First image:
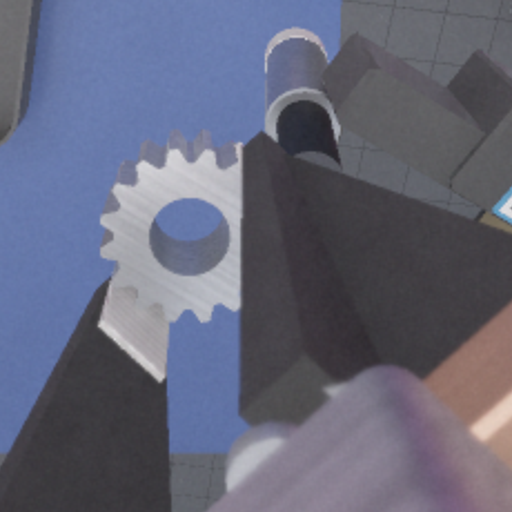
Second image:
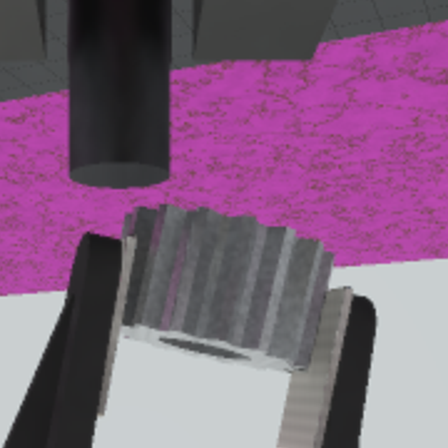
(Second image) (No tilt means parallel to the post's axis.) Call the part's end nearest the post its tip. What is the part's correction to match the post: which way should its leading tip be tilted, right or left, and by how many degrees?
Left, 12.6 degrees

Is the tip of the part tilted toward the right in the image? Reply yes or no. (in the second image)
yes

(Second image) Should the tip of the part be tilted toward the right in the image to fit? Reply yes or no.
no

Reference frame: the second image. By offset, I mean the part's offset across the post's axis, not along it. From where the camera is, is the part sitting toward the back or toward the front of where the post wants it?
back

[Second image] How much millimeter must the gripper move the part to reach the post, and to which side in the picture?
14 mm to the left
